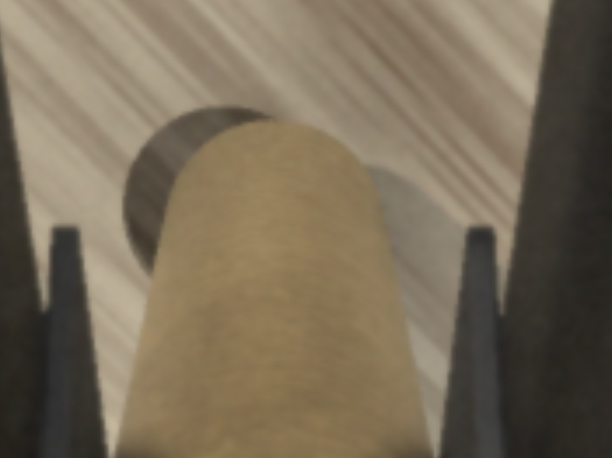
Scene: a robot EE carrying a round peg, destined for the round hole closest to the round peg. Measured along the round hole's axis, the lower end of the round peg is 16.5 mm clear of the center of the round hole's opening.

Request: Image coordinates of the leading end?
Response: [274, 230]

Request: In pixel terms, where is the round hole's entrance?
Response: [225, 210]

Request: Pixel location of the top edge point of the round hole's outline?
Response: [225, 105]

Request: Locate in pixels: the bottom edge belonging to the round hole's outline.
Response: [226, 312]

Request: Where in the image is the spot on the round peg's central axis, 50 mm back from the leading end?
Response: [273, 377]

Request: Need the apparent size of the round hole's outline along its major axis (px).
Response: 208 px

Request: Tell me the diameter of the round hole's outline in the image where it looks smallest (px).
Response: 204 px

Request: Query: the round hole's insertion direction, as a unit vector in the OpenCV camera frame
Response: [0.03, -0.33, 0.94]

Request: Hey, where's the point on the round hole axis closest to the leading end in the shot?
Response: [217, 240]

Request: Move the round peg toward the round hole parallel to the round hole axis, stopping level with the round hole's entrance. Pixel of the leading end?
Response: [278, 201]

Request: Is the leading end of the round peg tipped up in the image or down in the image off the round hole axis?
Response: Up

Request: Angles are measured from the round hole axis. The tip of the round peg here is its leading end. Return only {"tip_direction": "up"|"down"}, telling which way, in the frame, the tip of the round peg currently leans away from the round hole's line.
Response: {"tip_direction": "up"}

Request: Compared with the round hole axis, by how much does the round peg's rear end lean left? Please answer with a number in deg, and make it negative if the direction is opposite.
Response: -1.6

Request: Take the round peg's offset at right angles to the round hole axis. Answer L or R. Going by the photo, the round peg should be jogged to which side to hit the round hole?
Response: L

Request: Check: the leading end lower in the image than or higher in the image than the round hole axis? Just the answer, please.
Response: Higher

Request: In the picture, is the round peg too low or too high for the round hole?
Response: It's too high in the picture.

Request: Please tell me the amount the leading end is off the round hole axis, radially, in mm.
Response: 6 mm
